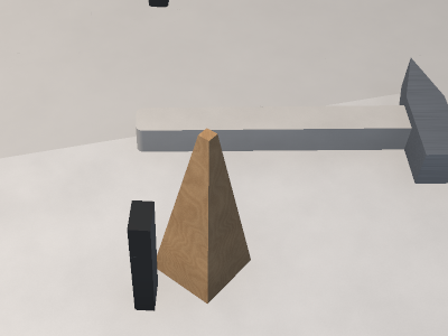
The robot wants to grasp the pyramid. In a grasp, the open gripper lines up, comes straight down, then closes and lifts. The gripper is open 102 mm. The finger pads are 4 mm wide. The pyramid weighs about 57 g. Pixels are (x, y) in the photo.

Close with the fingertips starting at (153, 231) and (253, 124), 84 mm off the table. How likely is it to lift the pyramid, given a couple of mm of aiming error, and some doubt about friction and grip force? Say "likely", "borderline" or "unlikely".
likely
